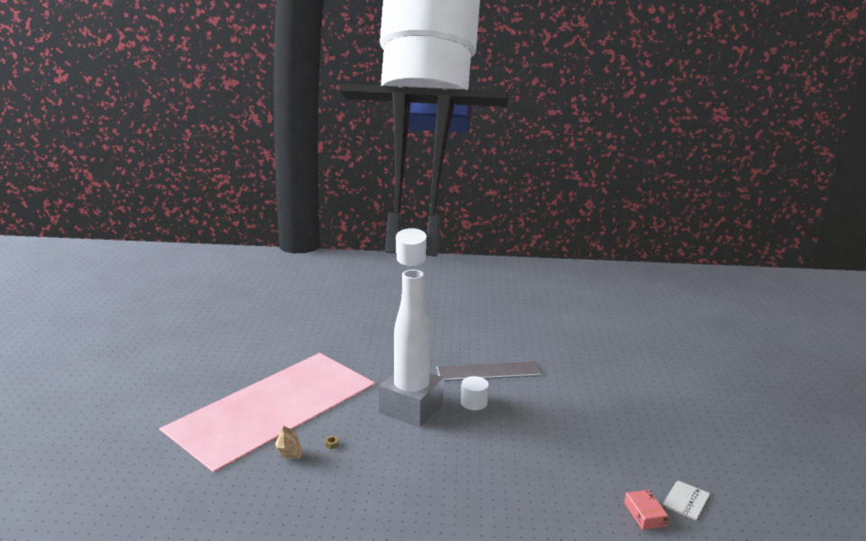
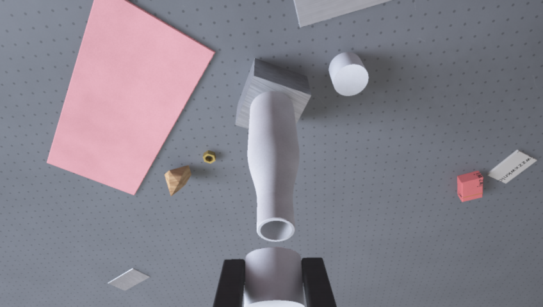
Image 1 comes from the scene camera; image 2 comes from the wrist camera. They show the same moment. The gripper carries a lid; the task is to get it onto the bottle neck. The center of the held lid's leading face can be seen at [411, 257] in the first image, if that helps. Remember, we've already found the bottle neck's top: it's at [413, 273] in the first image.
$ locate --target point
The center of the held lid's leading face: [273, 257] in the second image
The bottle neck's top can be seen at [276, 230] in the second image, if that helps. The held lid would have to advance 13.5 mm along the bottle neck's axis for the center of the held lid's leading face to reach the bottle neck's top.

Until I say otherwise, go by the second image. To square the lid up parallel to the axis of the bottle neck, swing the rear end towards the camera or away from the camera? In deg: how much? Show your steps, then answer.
If it were straight, the lid would be seen about 58° from end-on
It's seen about 68° from end-on
Its rear end leans 68 - 58 = 10° away from the camera, so its leading end points towards the camera
=> towards, 10°
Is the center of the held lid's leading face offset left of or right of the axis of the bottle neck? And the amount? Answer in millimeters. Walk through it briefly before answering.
Leading end at [273, 257], bottle neck at [276, 230]
Gap along the axis ≈ 13.5 mm
Pushed straight on, it lands at [272, 230]
Its miss has a component of 3.6 px left
Scale that way ≈ 2.26 px/mm
Offset = 3.6 / 2.26 = 1.6 mm
=> left, 1.6 mm
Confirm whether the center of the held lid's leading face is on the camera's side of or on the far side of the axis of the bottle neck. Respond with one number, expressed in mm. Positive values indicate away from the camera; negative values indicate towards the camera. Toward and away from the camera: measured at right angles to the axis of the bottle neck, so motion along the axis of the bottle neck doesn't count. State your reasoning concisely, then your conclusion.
The second image: leading end at [273, 257], bottle neck at [276, 230]
The first image: leading end at [411, 257], bottle neck at [413, 273]
Let g be the gap along the axis, d the offset away from the second image's camera, and s the offset to the right in the second image
s ≈ -1.6 mm
In the second image it looks 10.9 mm out along the axis: 0.8 g + 0.6 d = 10.9
In the first image it looks 12.4 mm out along the axis: 0.91 g - 0.4 d - 0.06 s = 12.4
Solving: g = 13.6 mm, d = 0.1 mm
=> 0.1
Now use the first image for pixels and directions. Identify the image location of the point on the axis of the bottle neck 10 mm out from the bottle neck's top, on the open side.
[413, 262]
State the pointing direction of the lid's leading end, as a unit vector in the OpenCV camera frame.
[0.00, 0.82, 0.57]
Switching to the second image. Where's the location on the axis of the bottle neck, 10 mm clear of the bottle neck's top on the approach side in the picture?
[276, 250]
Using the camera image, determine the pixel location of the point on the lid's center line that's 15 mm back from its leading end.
[274, 296]
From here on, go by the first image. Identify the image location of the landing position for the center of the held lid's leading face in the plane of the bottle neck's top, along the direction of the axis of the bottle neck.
[411, 273]
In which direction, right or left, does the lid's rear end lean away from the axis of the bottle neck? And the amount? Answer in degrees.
left, 2°
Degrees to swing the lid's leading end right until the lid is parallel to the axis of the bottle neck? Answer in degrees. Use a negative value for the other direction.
-2
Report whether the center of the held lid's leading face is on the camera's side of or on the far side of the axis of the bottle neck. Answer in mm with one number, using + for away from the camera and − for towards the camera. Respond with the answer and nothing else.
0.1
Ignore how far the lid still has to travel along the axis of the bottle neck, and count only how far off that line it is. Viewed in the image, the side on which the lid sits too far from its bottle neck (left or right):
Left
